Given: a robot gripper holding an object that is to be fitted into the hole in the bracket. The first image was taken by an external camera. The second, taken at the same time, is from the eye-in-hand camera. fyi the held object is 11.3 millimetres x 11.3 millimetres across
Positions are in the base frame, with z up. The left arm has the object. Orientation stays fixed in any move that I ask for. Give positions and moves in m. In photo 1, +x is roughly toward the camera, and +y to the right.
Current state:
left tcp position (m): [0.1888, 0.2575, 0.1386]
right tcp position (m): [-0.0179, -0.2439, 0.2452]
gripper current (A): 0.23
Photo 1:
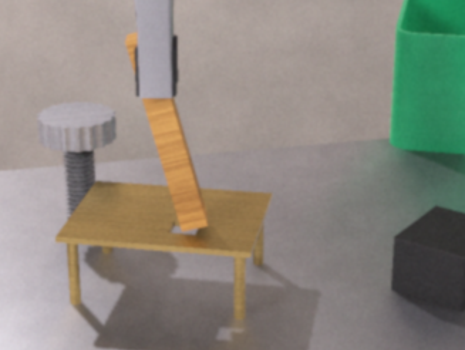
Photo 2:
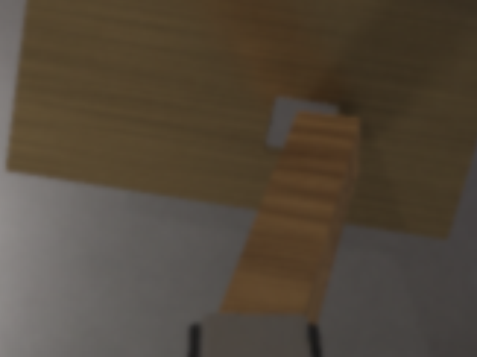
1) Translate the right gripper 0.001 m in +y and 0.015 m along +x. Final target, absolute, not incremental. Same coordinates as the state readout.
[-0.0029, -0.2429, 0.2452]
